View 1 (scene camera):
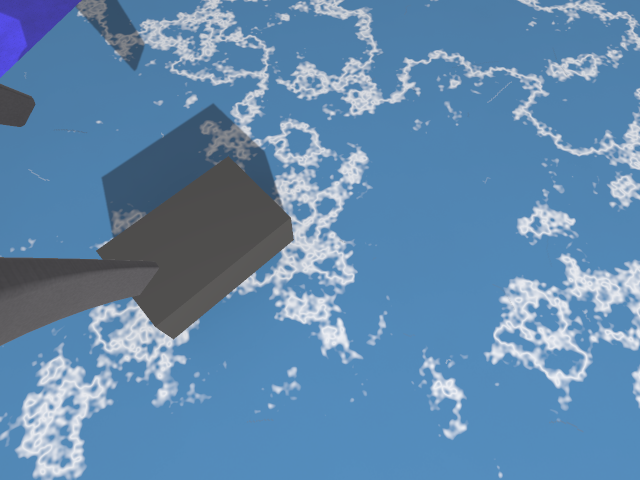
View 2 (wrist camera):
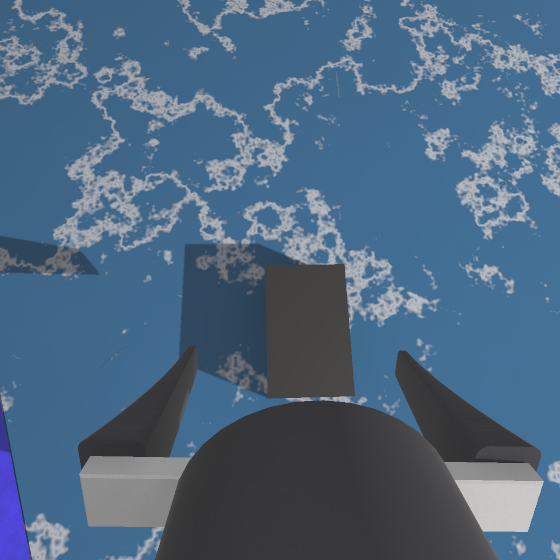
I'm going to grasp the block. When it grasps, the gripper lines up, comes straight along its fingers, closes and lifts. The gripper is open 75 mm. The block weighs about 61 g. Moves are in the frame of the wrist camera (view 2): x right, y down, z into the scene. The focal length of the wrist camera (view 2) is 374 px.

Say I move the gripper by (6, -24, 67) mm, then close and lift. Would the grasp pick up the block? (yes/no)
yes

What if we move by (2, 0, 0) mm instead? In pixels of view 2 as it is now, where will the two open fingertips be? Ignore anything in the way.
(201, 358) and (400, 362)

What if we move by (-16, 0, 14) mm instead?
(164, 351) and (346, 355)

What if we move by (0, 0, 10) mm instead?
(202, 353) and (388, 357)

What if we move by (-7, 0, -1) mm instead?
(178, 358) and (379, 363)

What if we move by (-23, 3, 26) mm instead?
(158, 352) and (327, 355)

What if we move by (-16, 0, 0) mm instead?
(154, 358) and (354, 362)

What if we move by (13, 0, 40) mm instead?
(243, 340) and (398, 344)
